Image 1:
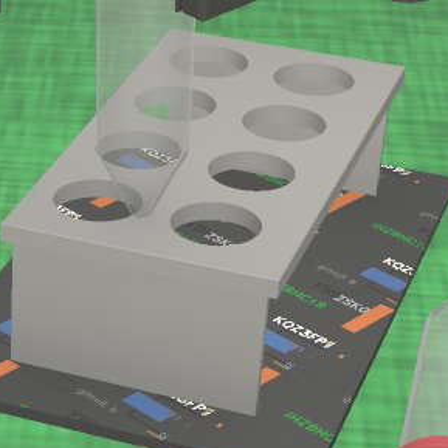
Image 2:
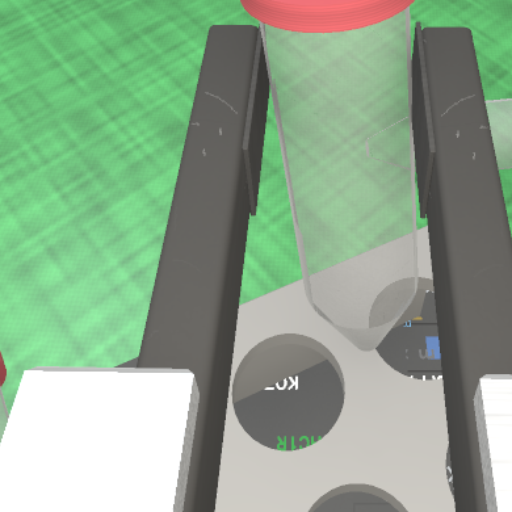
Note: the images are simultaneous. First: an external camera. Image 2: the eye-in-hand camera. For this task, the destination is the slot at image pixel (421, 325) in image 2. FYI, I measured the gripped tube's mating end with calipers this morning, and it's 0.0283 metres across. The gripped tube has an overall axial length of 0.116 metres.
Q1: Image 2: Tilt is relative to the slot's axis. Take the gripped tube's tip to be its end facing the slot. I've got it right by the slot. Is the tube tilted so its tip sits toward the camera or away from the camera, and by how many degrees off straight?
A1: Tip toward the camera, 7°

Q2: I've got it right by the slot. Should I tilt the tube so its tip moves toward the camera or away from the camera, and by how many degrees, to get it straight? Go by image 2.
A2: Tip away from the camera, 7°

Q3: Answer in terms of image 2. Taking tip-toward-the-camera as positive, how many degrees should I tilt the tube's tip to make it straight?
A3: -7 degrees

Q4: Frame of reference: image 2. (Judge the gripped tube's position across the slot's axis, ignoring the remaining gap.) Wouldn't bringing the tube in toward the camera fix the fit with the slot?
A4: No

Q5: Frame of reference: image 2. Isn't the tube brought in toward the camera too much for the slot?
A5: Yes

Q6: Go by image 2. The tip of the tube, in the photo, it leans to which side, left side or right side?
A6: right

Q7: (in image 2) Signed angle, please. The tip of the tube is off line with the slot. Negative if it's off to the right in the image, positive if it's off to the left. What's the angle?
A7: -9°

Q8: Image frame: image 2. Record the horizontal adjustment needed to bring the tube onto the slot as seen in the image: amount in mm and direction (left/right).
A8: 13.6 mm right

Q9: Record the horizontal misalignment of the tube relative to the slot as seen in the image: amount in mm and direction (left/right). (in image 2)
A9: 13.6 mm left

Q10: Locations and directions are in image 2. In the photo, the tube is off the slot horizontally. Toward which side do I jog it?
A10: The right side
